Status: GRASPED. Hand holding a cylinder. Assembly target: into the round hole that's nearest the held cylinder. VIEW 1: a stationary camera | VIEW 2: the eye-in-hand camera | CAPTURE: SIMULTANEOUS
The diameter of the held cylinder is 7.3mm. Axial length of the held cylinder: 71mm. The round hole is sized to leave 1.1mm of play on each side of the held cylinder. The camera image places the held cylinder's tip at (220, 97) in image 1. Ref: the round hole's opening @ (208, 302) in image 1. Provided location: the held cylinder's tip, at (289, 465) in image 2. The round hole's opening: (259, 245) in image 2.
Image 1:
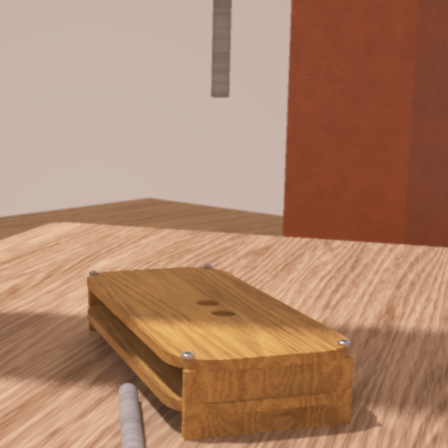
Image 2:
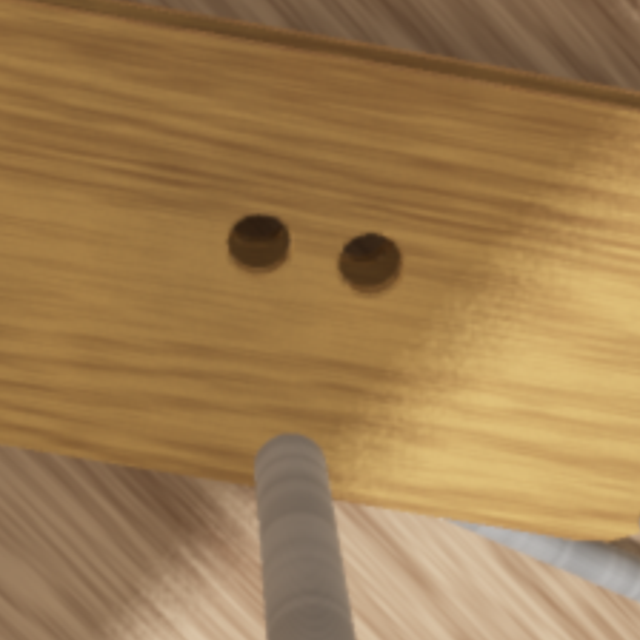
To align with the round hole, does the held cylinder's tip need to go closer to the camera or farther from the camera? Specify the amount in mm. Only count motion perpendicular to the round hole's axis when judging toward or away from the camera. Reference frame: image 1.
closer, 2 mm
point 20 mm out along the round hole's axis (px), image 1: (209, 255)
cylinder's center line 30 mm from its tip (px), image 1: (221, 20)
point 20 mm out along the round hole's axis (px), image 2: (264, 289)
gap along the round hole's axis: 84 mm
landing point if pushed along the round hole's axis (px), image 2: (260, 224)
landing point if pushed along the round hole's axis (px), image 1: (215, 301)

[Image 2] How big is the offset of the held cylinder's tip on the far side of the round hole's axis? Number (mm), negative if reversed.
-3

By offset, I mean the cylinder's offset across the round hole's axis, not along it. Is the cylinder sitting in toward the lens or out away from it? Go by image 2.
in
